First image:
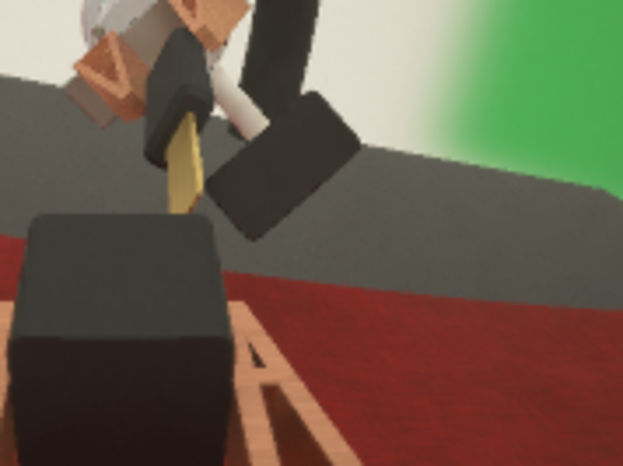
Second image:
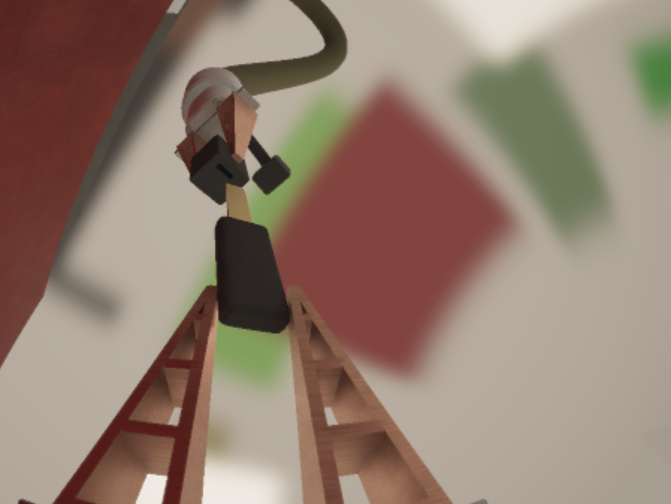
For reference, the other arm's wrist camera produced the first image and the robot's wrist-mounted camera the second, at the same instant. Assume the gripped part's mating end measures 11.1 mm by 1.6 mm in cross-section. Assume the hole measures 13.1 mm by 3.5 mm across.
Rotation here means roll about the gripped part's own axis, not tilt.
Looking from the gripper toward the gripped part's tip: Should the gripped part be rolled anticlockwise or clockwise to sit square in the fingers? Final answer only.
Anticlockwise
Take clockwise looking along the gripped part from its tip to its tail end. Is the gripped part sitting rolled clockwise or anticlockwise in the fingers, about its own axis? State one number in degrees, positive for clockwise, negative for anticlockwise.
-21
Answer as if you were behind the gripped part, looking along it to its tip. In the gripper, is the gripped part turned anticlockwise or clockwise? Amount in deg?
Clockwise, 21 degrees
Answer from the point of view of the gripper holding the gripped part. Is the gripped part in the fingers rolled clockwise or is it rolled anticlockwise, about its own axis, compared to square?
Clockwise
